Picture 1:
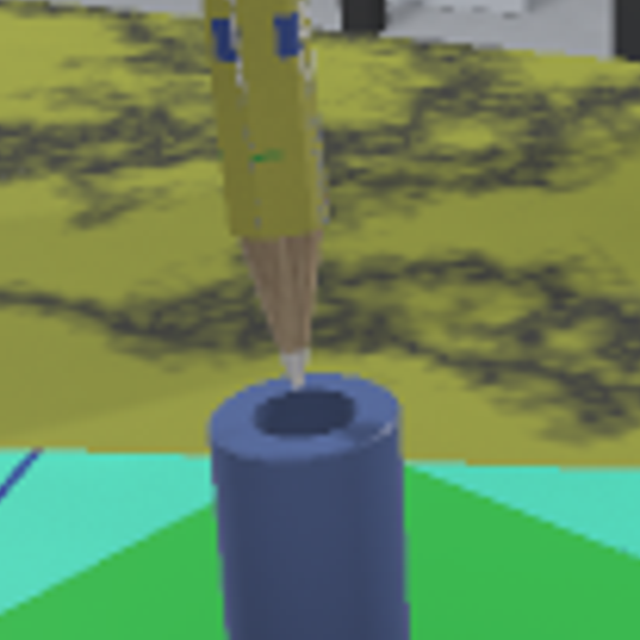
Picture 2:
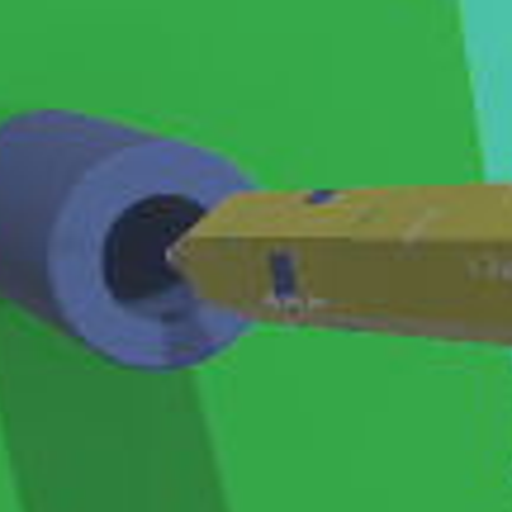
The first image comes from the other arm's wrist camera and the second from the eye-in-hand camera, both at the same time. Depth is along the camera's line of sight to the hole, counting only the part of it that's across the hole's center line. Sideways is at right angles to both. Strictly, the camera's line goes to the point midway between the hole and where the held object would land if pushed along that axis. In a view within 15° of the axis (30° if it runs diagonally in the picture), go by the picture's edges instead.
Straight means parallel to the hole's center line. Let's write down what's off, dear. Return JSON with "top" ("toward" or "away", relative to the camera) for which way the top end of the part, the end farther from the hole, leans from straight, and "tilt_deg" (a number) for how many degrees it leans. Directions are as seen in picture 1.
{"top": "away", "tilt_deg": 6}
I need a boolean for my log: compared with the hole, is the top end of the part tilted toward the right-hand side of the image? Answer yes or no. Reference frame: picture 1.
no
